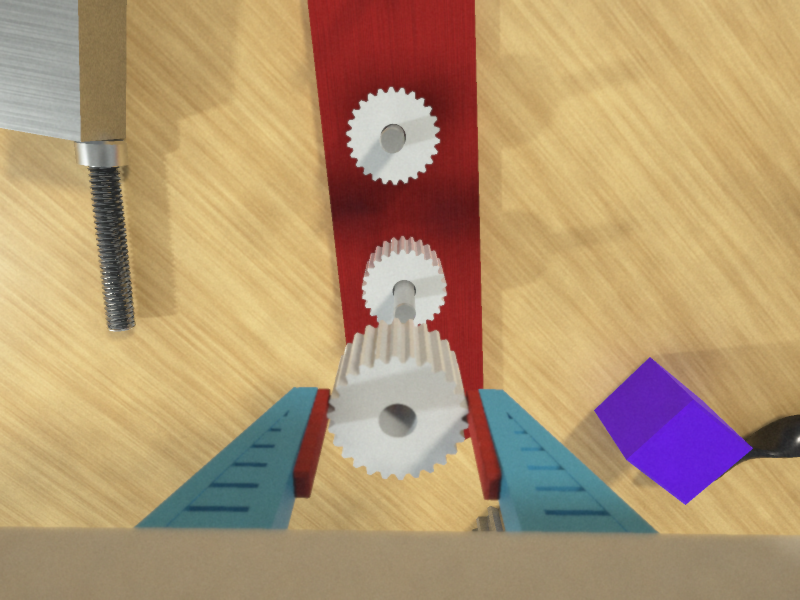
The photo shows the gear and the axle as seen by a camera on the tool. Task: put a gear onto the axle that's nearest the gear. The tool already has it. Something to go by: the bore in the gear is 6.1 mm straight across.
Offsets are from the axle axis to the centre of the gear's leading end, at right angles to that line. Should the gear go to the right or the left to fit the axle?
It should go to the right.
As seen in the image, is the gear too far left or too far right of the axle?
Too far left
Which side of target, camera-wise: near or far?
Far.
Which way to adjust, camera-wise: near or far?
Near.
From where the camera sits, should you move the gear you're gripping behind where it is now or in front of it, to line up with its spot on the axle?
In front
